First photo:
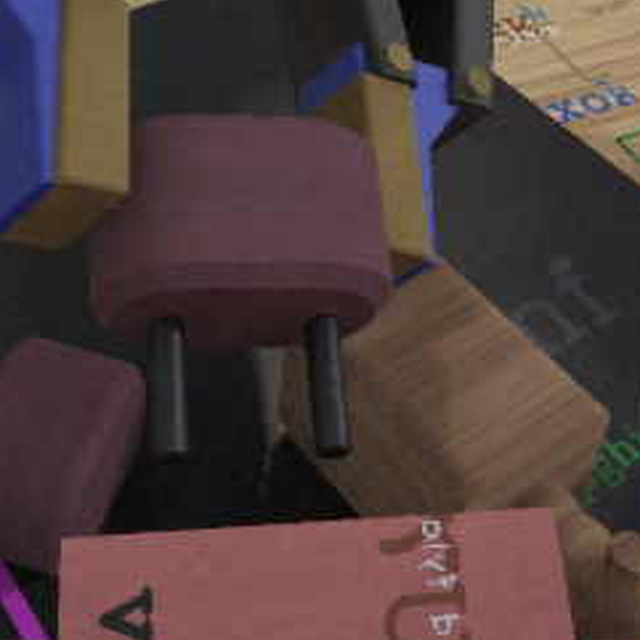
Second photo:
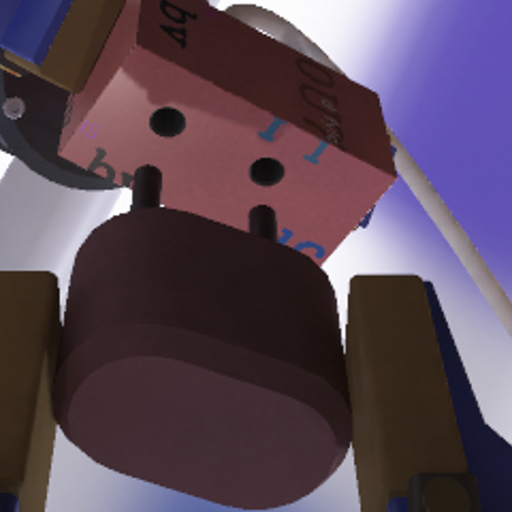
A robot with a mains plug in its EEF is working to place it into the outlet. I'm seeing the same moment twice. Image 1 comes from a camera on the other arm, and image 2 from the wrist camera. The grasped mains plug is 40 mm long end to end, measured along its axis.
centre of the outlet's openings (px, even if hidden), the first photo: (271, 554)
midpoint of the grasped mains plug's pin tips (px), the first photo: (253, 458)
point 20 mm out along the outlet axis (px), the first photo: (262, 377)
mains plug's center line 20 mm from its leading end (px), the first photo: (243, 294)
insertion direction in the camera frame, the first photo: [0.07, 0.84, -0.53]
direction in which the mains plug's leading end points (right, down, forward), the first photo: [0.09, 0.84, -0.54]
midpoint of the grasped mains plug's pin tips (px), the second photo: (205, 193)
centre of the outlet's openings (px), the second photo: (217, 147)
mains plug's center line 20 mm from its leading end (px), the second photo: (204, 299)
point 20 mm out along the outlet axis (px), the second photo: (218, 242)
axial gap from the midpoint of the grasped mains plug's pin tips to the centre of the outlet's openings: 10 mm
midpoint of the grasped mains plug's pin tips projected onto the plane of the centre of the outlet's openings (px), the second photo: (205, 147)
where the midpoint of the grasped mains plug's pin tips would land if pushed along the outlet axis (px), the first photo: (257, 553)
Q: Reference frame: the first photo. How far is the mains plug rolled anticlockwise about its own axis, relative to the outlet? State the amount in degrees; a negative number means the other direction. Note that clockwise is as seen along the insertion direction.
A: 9
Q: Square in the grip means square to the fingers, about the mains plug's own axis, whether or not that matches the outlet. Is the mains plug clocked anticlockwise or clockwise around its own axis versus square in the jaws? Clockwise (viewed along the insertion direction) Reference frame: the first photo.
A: clockwise
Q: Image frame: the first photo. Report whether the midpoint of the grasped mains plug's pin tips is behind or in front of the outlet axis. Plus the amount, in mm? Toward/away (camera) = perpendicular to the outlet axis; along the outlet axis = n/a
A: 1 mm in front
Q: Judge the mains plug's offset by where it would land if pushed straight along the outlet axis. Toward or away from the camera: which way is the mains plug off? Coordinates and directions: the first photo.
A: Toward the camera
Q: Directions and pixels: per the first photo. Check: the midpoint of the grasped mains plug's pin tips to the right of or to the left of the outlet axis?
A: left
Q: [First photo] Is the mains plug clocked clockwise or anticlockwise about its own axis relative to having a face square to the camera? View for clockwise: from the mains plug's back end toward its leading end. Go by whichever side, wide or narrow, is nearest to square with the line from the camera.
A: anticlockwise
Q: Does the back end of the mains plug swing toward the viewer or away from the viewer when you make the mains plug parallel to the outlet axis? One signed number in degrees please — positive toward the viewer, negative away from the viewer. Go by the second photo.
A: -1
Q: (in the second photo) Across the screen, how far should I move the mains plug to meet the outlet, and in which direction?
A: 2 mm to the right
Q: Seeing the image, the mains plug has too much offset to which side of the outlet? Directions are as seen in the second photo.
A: The left
